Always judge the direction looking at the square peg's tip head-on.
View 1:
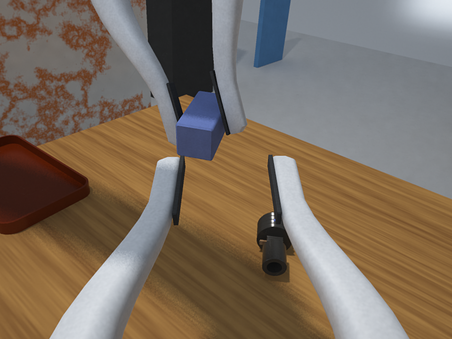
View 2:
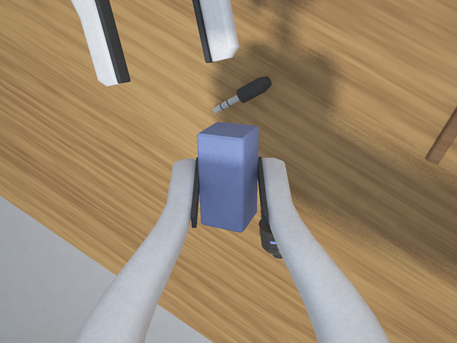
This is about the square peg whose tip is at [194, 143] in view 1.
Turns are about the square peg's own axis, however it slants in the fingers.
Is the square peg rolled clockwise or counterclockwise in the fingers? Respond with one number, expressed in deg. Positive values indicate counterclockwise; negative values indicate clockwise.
-23
